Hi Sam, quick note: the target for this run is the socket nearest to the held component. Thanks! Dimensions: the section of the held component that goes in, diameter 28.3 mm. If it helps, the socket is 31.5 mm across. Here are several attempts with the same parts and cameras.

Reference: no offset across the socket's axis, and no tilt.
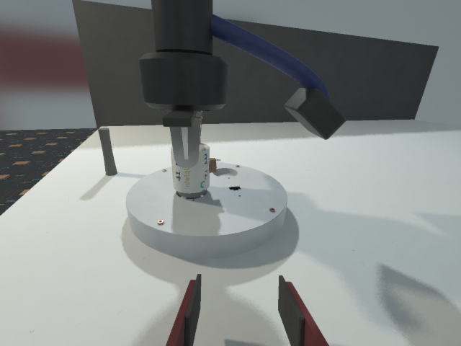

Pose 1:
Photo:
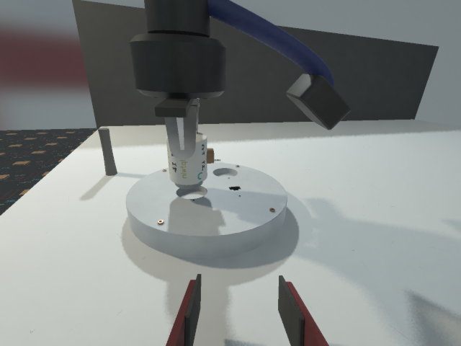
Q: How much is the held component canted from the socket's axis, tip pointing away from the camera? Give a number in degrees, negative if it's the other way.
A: 3.6
